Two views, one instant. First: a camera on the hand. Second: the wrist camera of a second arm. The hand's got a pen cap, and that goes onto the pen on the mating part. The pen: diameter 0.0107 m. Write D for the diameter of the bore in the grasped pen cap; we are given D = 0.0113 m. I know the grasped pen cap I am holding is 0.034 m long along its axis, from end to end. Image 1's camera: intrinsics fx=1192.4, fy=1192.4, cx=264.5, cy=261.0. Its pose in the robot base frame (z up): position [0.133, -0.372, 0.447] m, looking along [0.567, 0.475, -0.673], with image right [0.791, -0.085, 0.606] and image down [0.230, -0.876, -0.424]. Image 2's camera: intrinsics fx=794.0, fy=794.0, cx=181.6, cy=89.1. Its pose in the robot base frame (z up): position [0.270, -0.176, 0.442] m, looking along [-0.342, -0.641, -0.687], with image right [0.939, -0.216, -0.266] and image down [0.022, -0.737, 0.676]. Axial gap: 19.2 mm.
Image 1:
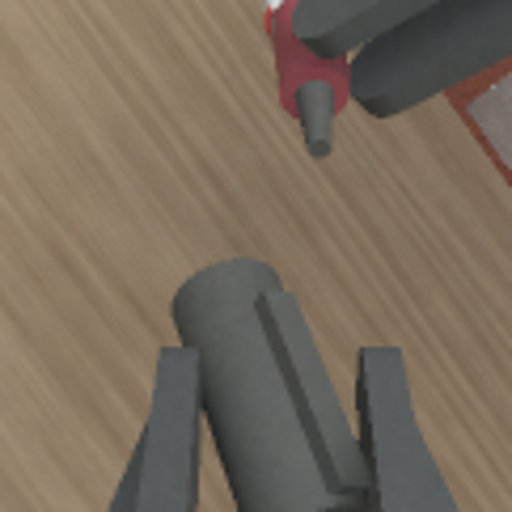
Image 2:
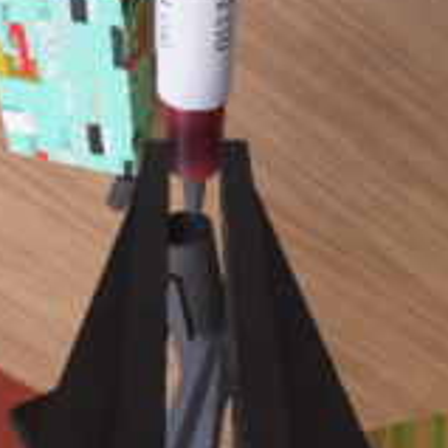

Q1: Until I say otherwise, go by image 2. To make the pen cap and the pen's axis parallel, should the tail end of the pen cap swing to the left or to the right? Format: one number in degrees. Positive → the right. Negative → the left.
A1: -10
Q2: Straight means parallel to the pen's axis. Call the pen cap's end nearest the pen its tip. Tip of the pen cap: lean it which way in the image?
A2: Right
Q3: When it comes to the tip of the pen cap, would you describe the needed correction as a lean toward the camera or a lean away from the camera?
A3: Toward
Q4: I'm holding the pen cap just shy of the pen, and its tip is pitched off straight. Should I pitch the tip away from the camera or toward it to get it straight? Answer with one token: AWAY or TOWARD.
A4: TOWARD
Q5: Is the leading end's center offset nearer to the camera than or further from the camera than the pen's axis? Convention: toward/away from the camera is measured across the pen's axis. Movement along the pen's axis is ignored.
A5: Further
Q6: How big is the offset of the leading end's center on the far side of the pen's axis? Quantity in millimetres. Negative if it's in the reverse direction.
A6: 13.6
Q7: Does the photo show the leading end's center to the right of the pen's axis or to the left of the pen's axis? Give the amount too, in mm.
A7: Left, 2.7 mm
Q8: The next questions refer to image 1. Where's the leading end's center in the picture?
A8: (225, 296)
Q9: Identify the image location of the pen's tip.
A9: (319, 149)
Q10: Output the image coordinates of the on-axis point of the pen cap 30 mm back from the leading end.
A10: (304, 506)
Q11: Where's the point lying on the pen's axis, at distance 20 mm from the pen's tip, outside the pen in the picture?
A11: (330, 265)
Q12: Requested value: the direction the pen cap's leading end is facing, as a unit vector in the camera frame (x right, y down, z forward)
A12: [-0.30, -0.72, 0.62]
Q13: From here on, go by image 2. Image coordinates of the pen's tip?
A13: (193, 206)
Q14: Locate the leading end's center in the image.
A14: (180, 227)
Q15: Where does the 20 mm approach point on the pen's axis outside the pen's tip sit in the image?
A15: (193, 279)
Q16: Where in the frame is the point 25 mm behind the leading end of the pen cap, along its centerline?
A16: (200, 319)
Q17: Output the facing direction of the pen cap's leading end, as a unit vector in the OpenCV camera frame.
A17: [-0.18, -0.90, -0.39]
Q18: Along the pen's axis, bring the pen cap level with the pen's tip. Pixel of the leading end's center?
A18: (180, 158)
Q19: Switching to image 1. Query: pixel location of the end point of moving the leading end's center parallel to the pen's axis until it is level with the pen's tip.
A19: (223, 185)
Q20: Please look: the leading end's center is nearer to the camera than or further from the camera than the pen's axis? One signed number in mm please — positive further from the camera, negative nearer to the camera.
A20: 5.6
